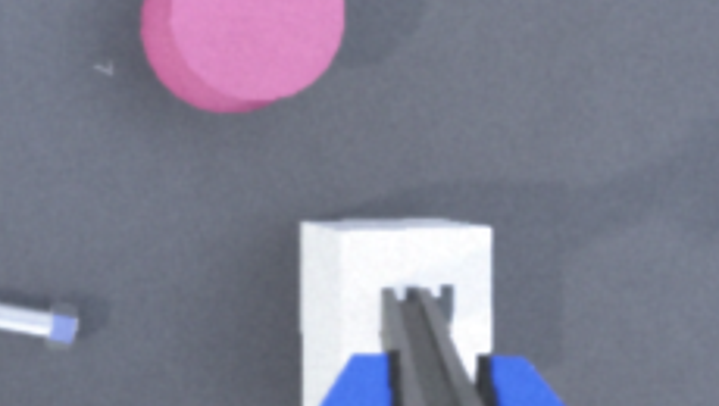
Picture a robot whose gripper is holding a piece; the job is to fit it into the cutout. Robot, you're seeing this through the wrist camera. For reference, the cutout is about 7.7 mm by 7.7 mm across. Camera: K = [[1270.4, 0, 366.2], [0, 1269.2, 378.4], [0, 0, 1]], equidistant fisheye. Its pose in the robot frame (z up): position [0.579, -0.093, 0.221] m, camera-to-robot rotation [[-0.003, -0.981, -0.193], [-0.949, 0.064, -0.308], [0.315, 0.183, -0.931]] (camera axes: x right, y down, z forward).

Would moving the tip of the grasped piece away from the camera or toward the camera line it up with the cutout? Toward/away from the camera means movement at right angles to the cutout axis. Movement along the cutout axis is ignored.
away
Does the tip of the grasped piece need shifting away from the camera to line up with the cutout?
yes
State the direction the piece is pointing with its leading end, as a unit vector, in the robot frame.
[0.03, -0.30, -0.95]
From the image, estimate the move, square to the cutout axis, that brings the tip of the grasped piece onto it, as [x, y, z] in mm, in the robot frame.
[-0.1, -4.5, 0.0]
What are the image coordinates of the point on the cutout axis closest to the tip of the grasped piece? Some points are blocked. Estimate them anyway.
(433, 311)
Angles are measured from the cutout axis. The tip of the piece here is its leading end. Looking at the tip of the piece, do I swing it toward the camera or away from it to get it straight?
Toward
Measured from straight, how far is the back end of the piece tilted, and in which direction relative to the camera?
16°, toward the camera
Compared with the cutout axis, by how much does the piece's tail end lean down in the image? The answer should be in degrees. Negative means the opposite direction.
8
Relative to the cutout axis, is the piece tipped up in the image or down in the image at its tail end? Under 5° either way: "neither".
down
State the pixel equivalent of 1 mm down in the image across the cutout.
6.8
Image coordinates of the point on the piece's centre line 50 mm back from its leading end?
(426, 390)
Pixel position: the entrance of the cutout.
(430, 310)
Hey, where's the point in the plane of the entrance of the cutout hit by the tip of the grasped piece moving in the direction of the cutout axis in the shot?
(401, 310)
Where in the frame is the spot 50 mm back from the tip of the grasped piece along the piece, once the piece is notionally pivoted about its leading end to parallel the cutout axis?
(560, 373)
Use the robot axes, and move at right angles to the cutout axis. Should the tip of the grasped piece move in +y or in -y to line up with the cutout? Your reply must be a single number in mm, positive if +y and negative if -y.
-4
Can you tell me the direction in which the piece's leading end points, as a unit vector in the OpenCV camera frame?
[-0.02, -0.22, 0.98]
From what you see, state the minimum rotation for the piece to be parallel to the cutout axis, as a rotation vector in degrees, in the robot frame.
[17, 2, 0]
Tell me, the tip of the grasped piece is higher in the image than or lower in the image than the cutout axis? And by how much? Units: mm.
lower, 2 mm
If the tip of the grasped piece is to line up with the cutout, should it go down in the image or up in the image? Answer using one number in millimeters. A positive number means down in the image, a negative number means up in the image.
-2
